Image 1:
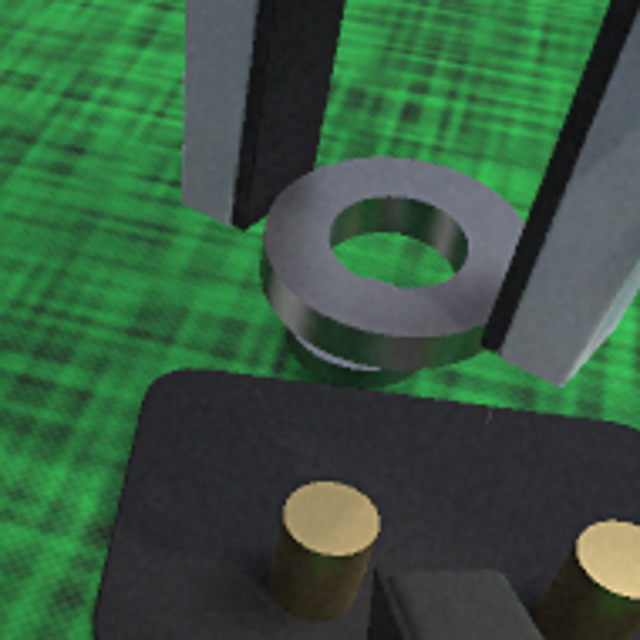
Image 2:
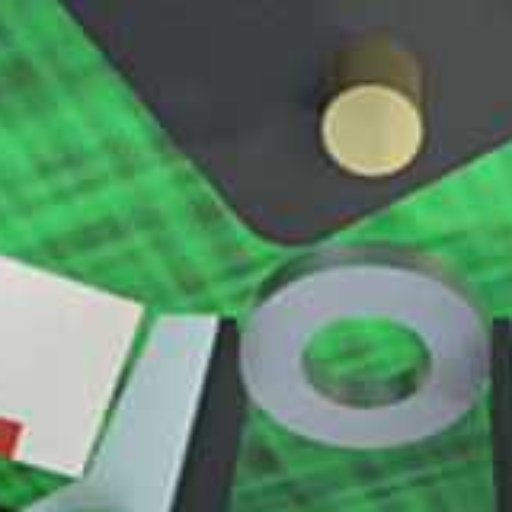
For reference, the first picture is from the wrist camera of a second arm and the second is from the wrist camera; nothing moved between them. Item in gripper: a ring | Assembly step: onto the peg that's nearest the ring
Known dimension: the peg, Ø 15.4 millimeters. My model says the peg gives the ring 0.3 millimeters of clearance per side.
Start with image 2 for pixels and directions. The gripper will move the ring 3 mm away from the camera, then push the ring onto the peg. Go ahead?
No. That move goes the wrong way. Swing the ring's tail end 4° toward the camera, pivoting on its leading end. Shift the ring 3 mm toward the camera. Then push it straight on.
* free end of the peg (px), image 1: (331, 517)
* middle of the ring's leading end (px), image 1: (388, 277)
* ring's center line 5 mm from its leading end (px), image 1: (397, 242)
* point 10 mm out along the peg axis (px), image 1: (343, 475)
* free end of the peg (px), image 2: (372, 131)
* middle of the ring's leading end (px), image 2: (366, 335)
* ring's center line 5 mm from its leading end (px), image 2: (366, 362)
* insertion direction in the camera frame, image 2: [-0.01, -0.65, 0.76]
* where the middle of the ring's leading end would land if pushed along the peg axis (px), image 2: (373, 150)
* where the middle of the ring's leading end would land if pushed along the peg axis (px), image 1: (320, 530)

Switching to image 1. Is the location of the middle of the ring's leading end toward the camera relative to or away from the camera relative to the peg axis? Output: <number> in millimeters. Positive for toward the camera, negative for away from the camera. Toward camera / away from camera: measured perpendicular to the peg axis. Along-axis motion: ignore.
+3

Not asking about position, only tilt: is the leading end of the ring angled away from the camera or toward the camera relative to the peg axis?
away

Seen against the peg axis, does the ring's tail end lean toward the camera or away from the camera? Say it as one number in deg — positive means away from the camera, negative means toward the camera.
-5
